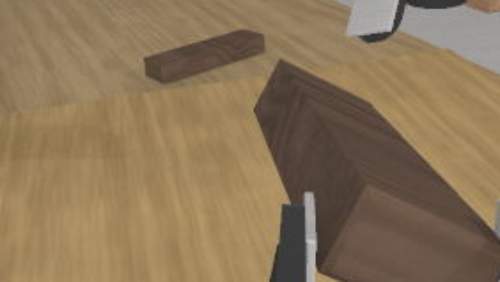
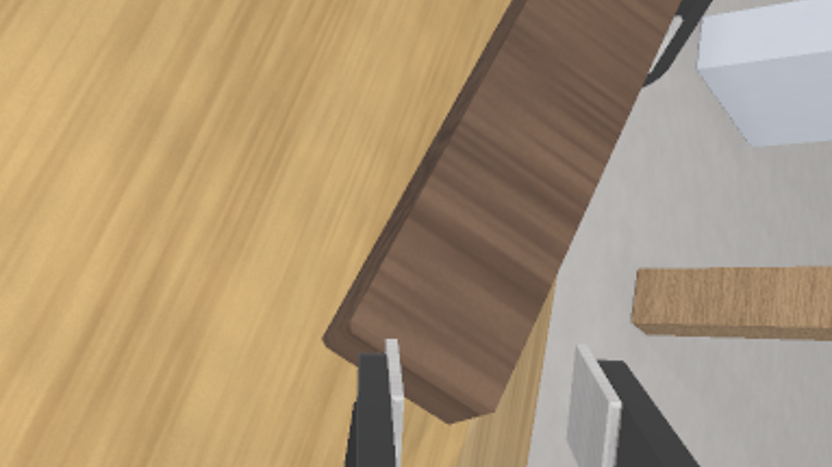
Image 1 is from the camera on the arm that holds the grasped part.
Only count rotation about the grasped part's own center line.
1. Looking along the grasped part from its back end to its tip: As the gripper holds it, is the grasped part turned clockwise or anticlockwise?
Clockwise

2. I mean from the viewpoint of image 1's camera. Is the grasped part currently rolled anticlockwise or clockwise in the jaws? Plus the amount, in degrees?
Clockwise, 26 deg
